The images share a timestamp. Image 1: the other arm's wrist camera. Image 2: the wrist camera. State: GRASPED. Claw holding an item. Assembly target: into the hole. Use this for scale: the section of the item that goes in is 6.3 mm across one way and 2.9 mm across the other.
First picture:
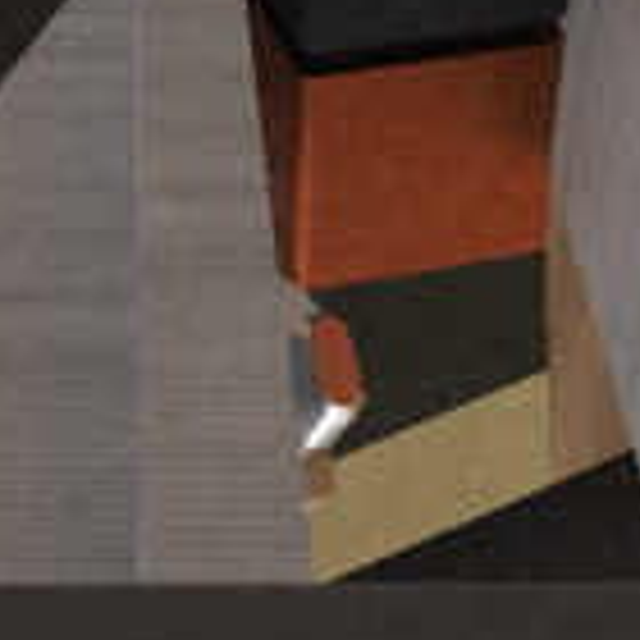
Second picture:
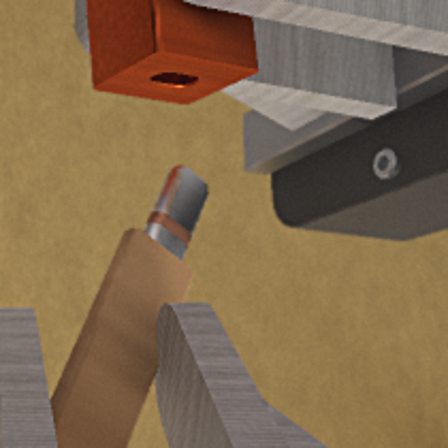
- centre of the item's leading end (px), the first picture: (335, 360)
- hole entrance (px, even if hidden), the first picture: (365, 166)
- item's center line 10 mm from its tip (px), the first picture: (302, 405)
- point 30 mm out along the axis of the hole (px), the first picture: (345, 558)
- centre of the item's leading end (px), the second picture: (190, 177)
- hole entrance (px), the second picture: (174, 80)
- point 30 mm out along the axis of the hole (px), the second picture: (195, 304)
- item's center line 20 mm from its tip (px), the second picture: (137, 306)
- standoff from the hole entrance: 14 mm
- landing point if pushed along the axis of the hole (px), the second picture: (180, 76)
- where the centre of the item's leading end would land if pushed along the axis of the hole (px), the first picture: (344, 169)

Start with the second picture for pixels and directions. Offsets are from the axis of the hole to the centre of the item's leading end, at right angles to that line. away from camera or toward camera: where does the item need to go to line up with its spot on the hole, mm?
away from camera, 1 mm

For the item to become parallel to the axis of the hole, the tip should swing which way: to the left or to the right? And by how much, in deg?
22° left

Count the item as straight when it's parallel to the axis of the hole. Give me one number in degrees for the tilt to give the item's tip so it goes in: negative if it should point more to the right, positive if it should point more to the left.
+22°

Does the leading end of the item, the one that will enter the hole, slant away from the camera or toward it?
away

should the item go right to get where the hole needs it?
no

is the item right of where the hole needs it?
yes

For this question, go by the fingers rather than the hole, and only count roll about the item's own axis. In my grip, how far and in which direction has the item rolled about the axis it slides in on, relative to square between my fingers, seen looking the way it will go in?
31° clockwise

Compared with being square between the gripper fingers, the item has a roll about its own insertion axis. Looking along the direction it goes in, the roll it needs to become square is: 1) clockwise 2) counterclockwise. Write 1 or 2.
2

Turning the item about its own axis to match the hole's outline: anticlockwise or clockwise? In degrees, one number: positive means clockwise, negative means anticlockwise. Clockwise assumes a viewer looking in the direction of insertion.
2
